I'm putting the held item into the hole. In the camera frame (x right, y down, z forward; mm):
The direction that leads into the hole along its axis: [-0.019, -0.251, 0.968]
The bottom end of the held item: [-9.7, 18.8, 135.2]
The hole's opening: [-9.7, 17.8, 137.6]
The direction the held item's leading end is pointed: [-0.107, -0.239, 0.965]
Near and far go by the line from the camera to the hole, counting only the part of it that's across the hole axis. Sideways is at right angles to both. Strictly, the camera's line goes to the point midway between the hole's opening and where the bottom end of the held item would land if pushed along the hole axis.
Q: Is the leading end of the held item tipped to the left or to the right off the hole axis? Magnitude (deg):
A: left, 5 deg

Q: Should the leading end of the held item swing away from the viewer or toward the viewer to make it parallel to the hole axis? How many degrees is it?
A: toward, 1 deg

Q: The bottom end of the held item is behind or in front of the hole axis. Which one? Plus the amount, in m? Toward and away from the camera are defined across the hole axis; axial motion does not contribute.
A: behind, 0.0004 m
